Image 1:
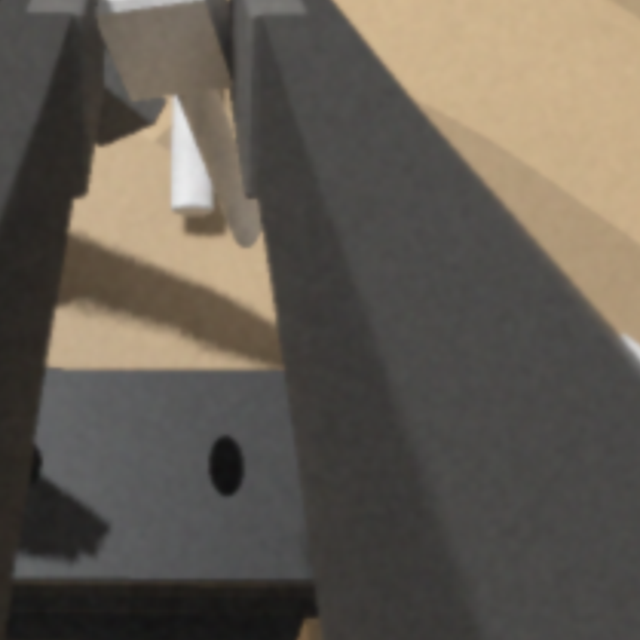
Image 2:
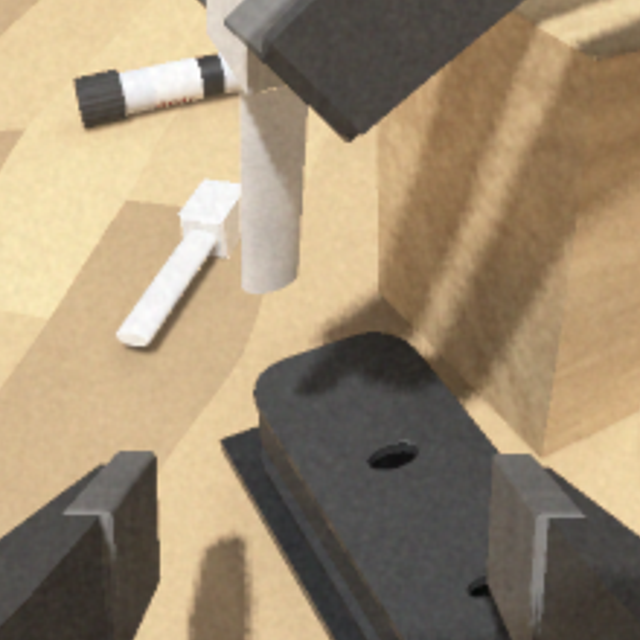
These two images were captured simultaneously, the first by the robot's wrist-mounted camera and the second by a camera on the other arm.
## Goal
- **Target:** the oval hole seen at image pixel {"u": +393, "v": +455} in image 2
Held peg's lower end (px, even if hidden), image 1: [246, 222]
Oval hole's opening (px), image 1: [226, 465]
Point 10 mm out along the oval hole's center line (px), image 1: [229, 444]
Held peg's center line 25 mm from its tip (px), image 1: [211, 129]
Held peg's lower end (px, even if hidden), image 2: [269, 280]
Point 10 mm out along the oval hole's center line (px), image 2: [394, 415]
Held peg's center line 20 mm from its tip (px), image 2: [272, 182]
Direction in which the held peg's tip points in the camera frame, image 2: [-0.05, 0.47, 0.88]
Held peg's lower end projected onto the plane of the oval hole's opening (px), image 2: [288, 487]
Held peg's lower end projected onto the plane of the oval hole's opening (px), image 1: [232, 349]

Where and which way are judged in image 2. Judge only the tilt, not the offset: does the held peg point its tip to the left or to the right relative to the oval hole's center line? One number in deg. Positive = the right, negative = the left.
-5

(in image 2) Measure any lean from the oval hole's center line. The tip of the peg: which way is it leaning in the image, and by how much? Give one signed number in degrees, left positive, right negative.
5°

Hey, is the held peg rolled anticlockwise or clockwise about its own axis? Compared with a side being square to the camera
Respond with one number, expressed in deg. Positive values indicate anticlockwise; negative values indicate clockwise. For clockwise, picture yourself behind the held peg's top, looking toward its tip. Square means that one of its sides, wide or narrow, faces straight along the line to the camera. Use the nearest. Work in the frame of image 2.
25

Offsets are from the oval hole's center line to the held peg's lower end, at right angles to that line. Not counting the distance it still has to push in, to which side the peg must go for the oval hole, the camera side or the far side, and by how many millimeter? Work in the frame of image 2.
To the far side, 7 mm.

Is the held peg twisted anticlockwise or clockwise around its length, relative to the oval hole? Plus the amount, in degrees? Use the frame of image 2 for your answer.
0 degrees

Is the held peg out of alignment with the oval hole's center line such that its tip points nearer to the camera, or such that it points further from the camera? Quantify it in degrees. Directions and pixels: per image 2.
13 degrees further
